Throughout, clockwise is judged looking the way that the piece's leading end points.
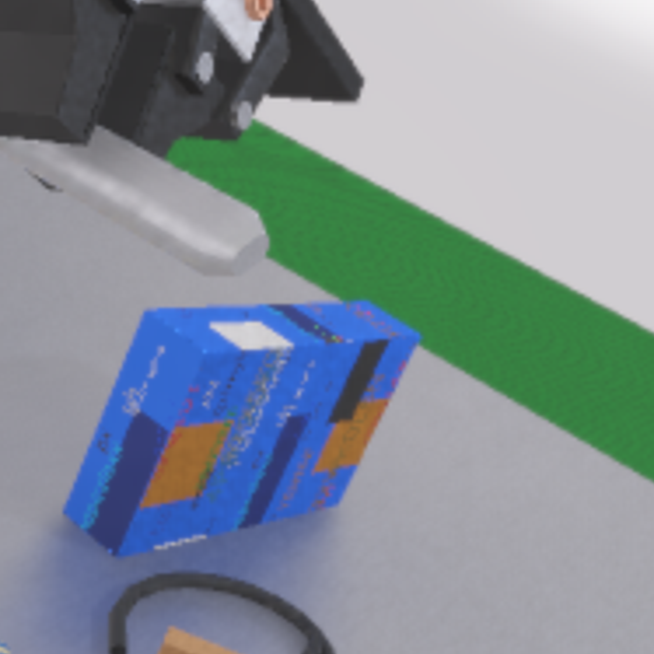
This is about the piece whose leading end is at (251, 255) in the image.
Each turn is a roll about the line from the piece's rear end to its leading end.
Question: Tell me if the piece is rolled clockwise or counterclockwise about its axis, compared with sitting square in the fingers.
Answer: Counterclockwise
